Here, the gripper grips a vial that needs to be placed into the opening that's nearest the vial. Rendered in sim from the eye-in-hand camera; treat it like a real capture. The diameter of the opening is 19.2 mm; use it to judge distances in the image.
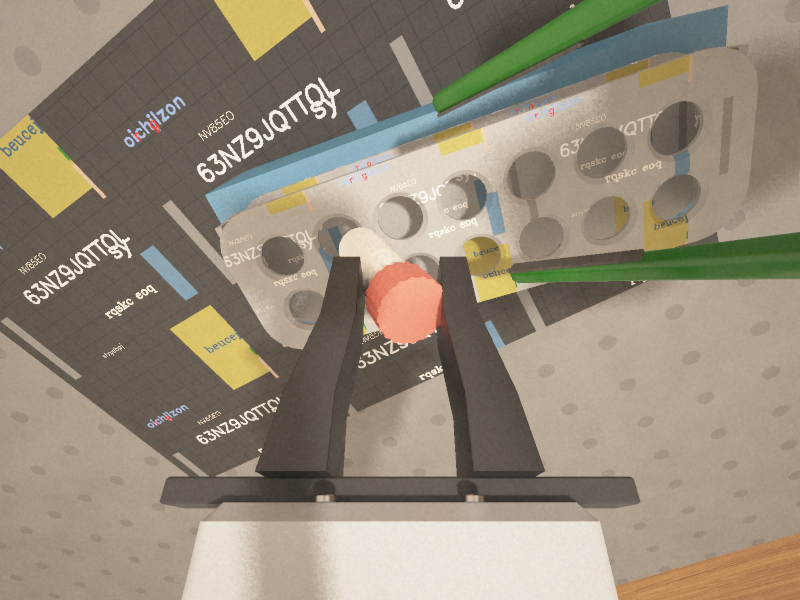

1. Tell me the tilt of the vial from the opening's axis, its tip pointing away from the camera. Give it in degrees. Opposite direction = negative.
9
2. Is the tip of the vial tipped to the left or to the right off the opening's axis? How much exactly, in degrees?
Left, 19°
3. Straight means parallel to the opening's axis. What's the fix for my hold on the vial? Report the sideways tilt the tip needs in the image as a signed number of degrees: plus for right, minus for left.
19°
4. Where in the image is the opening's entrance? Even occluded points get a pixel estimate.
x=339, y=239
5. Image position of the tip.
x=359, y=247
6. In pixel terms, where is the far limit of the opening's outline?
x=333, y=259
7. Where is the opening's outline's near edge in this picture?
x=345, y=219
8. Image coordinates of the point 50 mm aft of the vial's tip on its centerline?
x=402, y=298
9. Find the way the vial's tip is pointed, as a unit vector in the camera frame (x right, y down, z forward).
[-0.36, -0.44, 0.82]
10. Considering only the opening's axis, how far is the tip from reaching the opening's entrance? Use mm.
3 mm
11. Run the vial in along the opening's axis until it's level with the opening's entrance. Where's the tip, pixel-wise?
x=360, y=245
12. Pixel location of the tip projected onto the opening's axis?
x=338, y=242
